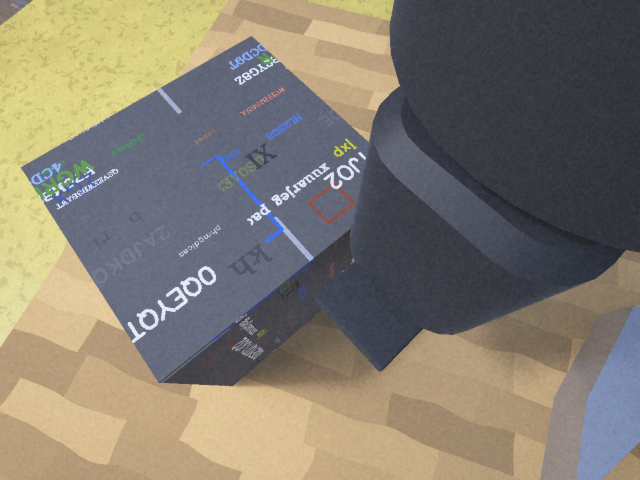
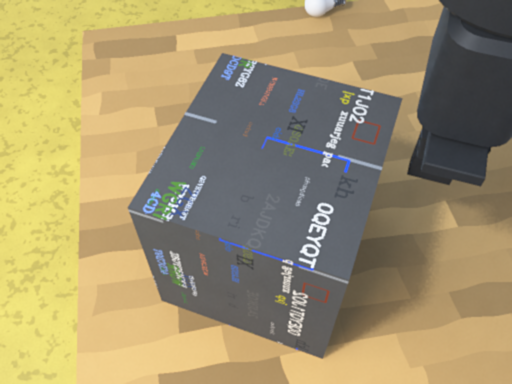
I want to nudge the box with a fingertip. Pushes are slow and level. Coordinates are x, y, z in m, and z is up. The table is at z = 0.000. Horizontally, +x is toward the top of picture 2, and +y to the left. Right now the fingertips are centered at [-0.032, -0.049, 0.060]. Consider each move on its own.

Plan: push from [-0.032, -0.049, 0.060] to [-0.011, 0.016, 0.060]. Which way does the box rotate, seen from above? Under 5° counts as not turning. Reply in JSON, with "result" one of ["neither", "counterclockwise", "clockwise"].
{"result": "counterclockwise"}

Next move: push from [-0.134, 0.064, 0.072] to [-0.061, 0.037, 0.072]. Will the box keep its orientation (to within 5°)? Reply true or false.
true
